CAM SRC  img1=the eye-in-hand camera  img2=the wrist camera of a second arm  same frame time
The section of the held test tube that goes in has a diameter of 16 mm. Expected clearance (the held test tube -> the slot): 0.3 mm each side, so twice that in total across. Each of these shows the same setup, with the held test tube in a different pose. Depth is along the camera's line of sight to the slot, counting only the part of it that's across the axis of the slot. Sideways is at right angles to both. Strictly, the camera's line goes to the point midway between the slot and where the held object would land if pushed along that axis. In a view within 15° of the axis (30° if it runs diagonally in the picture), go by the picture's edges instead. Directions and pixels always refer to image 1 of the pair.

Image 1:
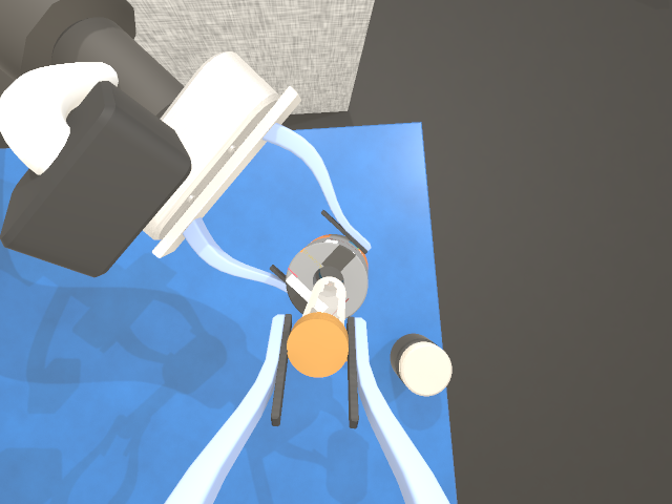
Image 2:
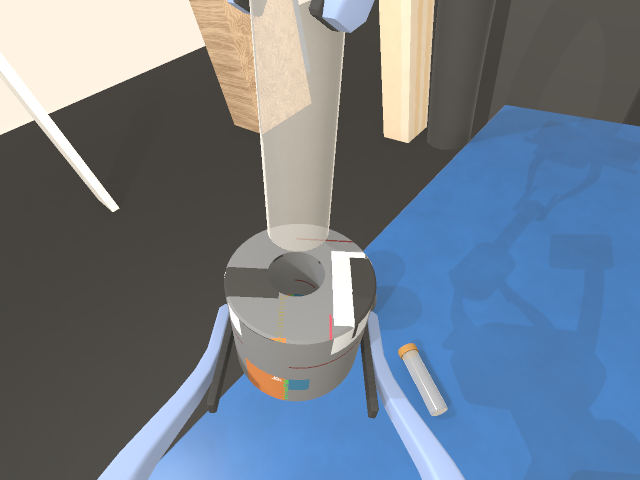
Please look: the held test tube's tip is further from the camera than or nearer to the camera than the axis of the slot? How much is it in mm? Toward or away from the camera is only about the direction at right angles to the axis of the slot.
Further, 1.0 mm
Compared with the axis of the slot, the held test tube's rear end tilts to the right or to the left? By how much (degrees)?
Right, 3 degrees
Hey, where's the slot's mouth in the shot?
(328, 281)
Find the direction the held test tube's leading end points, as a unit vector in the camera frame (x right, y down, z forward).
[0.04, -0.16, 0.99]

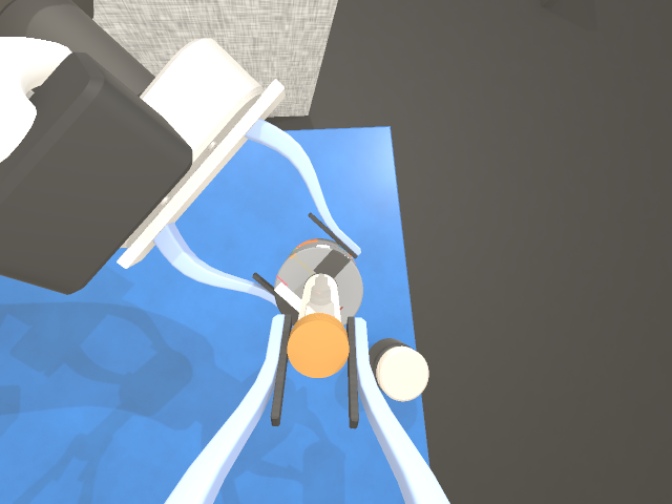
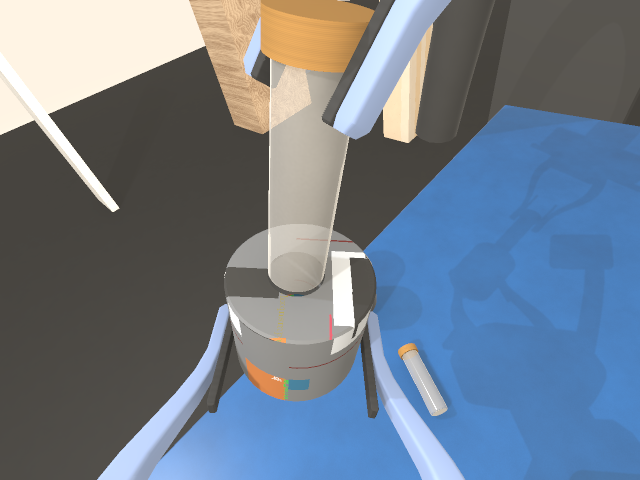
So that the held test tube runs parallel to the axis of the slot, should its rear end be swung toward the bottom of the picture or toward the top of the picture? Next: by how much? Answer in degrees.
Up, 3 degrees
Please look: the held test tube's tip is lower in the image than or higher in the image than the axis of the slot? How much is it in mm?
Higher, 0.1 mm
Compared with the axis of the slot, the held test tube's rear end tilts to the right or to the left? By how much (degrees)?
0 degrees
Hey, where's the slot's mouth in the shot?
(321, 289)
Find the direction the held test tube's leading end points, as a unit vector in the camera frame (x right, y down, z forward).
[-0.03, -0.19, 0.98]

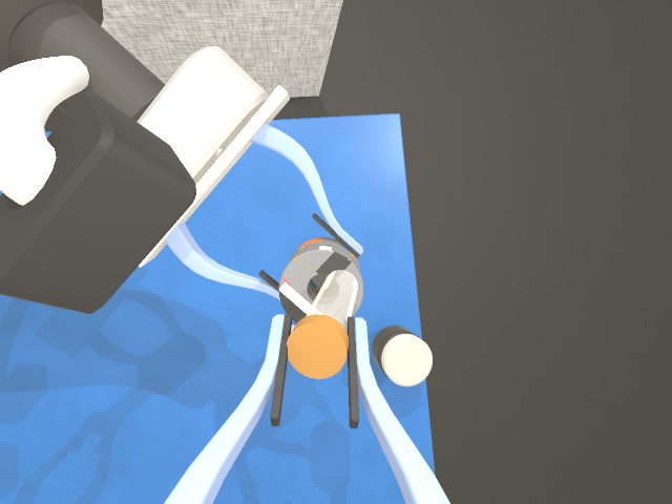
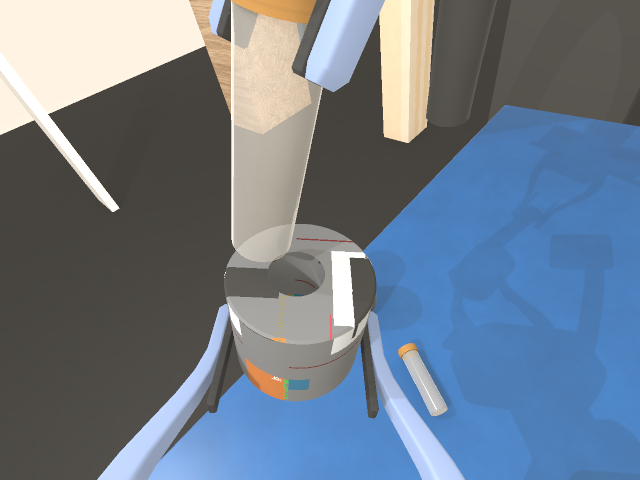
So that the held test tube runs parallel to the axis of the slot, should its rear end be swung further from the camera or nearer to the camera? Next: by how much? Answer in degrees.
Nearer, 3 degrees
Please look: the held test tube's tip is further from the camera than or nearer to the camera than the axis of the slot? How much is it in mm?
Nearer, 5.5 mm
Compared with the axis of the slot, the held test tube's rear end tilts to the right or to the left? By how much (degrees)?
Left, 8 degrees
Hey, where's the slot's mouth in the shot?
(323, 289)
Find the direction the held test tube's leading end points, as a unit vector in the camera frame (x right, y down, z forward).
[0.14, -0.24, 0.96]

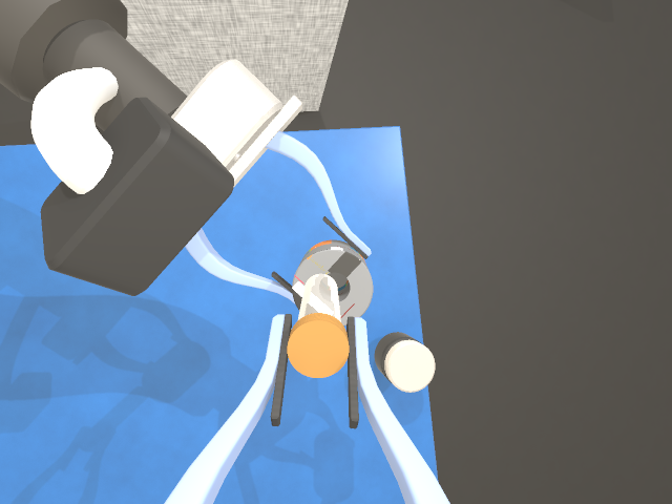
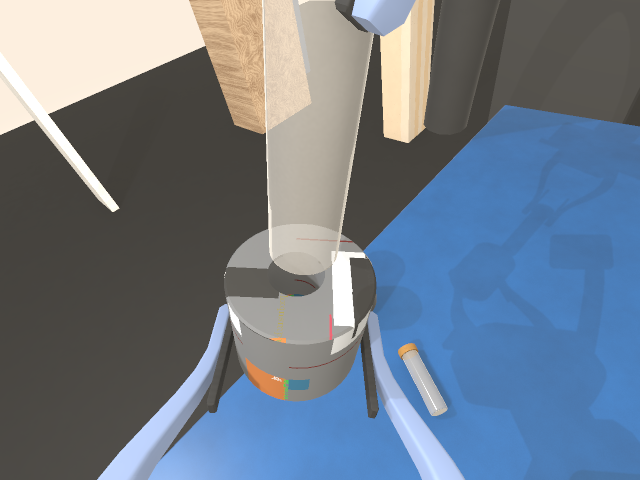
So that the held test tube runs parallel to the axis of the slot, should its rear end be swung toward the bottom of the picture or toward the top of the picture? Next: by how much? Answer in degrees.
Up, 2 degrees
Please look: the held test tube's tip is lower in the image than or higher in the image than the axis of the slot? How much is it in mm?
Higher, 3.9 mm
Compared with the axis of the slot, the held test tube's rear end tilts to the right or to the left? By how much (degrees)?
Right, 1 degree
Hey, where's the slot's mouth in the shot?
(334, 287)
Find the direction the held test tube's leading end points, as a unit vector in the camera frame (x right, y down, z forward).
[-0.03, -0.19, 0.98]
